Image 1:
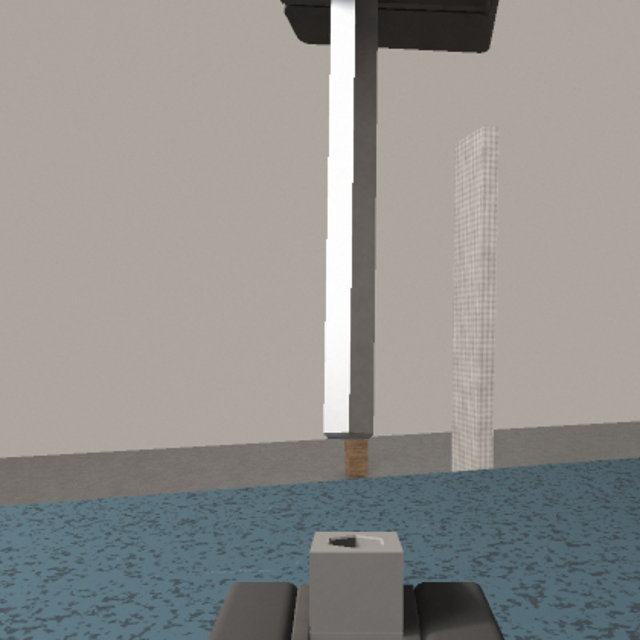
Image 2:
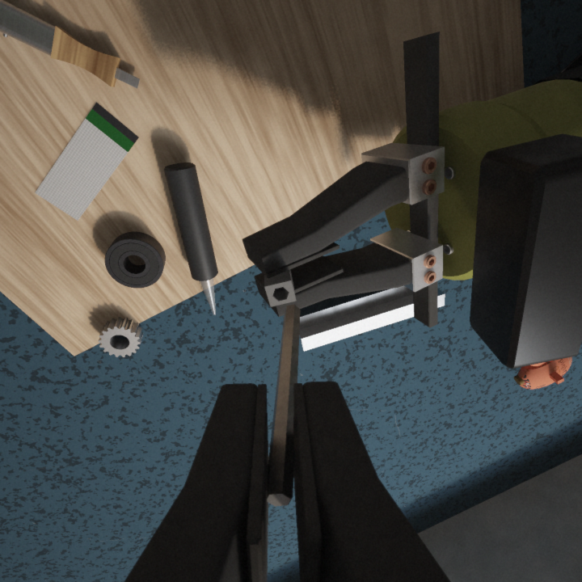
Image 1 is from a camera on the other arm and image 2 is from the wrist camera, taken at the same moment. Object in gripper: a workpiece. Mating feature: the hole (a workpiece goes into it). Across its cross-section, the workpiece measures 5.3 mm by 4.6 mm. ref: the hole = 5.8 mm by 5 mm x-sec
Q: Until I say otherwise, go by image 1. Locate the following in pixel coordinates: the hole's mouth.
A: (356, 541)

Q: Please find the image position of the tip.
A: (348, 437)

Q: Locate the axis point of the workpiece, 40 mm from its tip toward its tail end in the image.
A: (354, 42)

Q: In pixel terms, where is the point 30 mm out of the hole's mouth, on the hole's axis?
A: (356, 238)

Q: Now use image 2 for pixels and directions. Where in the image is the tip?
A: (292, 310)

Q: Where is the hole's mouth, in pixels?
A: (280, 294)

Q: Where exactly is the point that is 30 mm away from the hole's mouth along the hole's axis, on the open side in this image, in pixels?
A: (287, 349)

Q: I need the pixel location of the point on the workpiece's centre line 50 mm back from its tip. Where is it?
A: (282, 448)

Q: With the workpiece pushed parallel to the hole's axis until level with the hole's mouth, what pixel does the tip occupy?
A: (289, 293)

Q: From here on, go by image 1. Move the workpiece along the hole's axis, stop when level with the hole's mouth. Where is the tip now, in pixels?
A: (348, 548)

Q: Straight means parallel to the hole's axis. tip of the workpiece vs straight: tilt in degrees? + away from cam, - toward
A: -7°

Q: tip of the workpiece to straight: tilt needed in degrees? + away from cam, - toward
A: +7°

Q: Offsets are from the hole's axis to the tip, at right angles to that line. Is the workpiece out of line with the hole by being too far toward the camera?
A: Yes

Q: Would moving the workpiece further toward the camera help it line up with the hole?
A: No

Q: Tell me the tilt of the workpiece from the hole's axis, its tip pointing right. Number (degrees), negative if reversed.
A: -1
